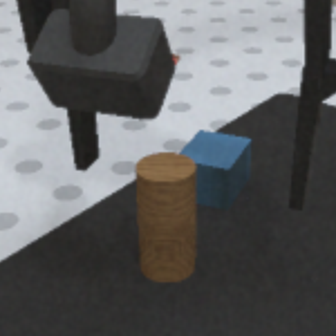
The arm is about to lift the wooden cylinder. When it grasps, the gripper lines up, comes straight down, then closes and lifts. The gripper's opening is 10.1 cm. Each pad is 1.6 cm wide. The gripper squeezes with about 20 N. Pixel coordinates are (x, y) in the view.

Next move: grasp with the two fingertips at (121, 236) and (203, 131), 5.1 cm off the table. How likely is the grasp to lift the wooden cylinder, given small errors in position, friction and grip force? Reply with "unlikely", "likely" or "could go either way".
likely
